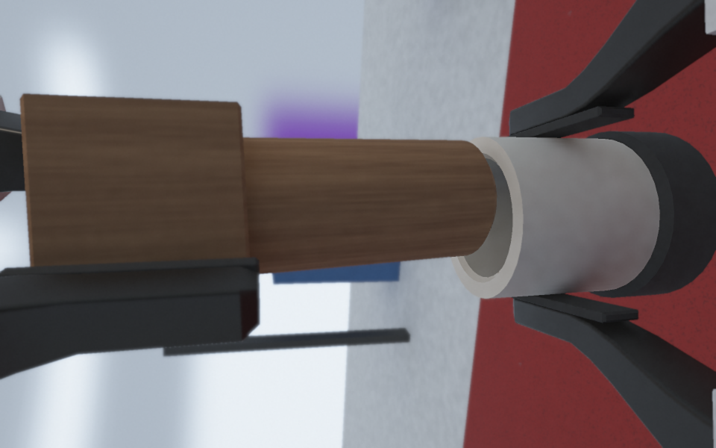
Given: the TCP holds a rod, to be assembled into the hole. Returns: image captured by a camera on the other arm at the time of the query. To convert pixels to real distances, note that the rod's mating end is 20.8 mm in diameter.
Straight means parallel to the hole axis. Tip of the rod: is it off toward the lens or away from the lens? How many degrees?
Away from the lens, 8°

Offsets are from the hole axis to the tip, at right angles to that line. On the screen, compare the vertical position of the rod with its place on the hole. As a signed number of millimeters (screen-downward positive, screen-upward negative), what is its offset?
-3.7 mm

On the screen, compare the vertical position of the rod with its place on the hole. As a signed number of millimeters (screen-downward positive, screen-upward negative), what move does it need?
+3.7 mm

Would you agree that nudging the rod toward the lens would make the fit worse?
Yes

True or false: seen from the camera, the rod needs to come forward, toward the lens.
False
